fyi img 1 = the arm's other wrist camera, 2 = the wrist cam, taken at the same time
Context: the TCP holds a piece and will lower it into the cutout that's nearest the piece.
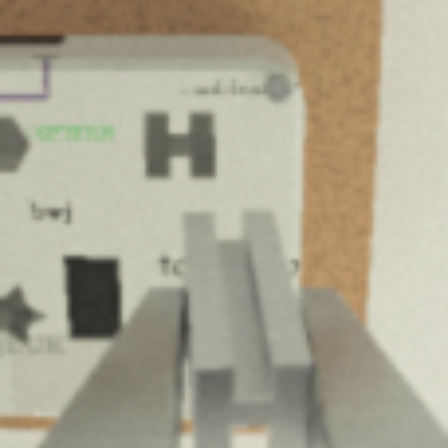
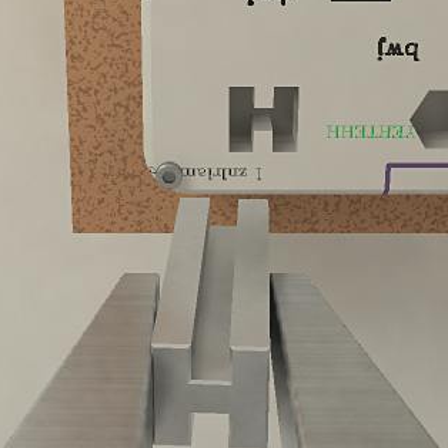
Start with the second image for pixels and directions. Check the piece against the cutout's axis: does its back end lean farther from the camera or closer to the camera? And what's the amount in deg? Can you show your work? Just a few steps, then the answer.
If it were straight, the piece would be seen about 26° from end-on
It's seen about 25° from end-on
Its back end leans 26 - 25 = 1° closer to the camera, so its leading end points farther from the camera
Answer: 1° closer
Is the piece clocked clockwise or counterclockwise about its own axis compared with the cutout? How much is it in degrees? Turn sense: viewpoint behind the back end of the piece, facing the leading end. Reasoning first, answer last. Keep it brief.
Across its leading end, its midline runs from (180, 236) to (267, 238)
Matched to the cutout, that would run from (180, 236) to (267, 238)
So it's rolled about 0°
Answer: 0°
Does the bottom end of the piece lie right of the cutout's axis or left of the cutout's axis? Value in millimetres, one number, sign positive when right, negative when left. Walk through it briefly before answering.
Leading end at (223, 237), cutout at (263, 119)
Gap along the axis ≈ 52.6 mm
Pushed straight in, it lands at (217, 127)
Its miss has a component of 46.7 px left
Scale that way ≈ 4.8 px/mm
Offset = 46.7 / 4.8 = 9.7 mm
Answer: -9.7
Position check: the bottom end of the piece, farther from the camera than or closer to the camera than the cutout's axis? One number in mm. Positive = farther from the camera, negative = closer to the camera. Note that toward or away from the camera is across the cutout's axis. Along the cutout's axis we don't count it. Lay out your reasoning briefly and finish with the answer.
The second image: leading end at (223, 237), cutout at (263, 119)
The first image: leading end at (227, 251), cutout at (179, 145)
Let g be the gap along the axis, d the offset away from the second image's camera, and s the offset to the right in the second image
s ≈ -9.7 mm
In the second image it looks 17.3 mm out along the axis: 0.33 g + 0.94 d + 0.06 s = 17.3
In the first image it looks 15.5 mm out along the axis: 0.35 g - 0.91 d + 0.23 s = 15.5
Solving: g = 52.3 mm, d = 0.6 mm
Answer: +0.6
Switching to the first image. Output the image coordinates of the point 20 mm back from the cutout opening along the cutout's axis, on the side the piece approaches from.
(175, 182)
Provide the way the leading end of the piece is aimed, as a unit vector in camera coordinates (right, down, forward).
[-0.06, -0.30, 0.95]
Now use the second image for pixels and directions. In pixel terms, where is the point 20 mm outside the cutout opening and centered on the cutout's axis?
(270, 154)
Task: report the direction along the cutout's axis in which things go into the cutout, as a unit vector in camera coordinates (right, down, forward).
[0.00, -0.29, 0.96]
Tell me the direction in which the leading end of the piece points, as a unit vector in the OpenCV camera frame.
[0.06, -0.28, 0.96]
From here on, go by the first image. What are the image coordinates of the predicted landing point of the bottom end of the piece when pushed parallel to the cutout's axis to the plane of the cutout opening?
(226, 137)
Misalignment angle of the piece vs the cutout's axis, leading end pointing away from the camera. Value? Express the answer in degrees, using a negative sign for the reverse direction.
0
